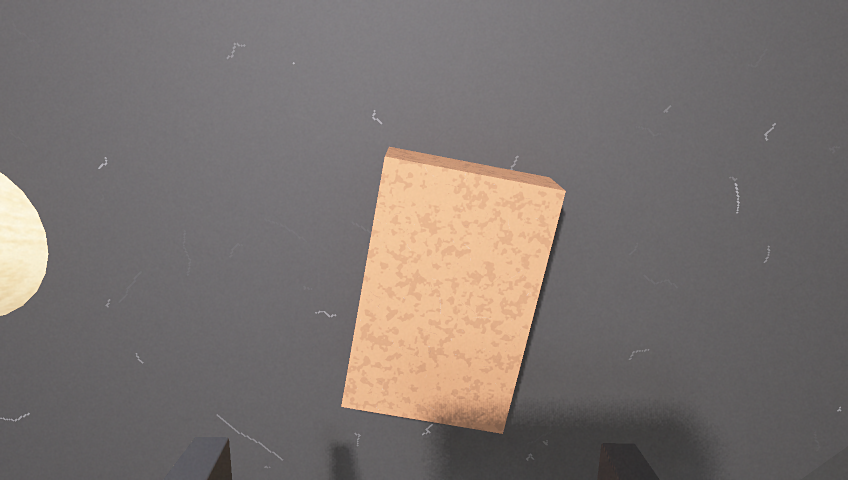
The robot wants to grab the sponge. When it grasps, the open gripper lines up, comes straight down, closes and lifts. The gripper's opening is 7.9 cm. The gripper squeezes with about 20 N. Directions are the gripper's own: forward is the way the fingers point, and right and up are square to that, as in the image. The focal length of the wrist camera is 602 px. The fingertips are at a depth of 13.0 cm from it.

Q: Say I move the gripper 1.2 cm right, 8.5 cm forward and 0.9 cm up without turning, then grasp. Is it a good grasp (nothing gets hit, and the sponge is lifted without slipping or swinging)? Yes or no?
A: Yes

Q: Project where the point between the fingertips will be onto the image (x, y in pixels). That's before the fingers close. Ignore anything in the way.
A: (452, 296)
